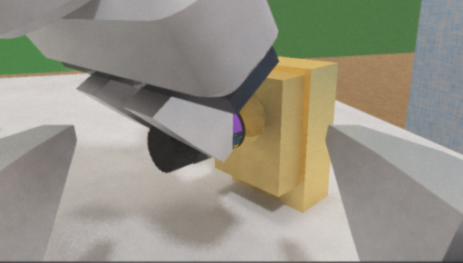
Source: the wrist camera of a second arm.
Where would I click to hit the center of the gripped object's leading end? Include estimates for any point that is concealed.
[231, 125]
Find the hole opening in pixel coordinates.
[243, 114]
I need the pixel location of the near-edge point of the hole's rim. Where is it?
[260, 109]
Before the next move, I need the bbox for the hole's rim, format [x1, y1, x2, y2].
[226, 91, 261, 138]
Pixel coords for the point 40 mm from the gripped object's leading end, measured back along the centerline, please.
[161, 148]
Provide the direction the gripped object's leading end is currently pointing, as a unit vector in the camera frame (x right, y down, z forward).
[0.75, -0.19, 0.63]
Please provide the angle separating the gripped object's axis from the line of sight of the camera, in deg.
47.3°
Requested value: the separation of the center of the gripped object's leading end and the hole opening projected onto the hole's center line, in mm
8 mm
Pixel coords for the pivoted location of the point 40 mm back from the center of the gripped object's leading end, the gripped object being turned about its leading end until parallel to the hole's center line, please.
[162, 148]
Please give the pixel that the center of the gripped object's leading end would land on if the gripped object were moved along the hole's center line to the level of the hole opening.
[242, 121]
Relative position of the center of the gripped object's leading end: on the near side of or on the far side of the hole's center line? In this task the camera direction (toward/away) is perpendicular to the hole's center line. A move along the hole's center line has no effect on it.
far side
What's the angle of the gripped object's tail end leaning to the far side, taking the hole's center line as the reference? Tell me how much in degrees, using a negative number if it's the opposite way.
0.5
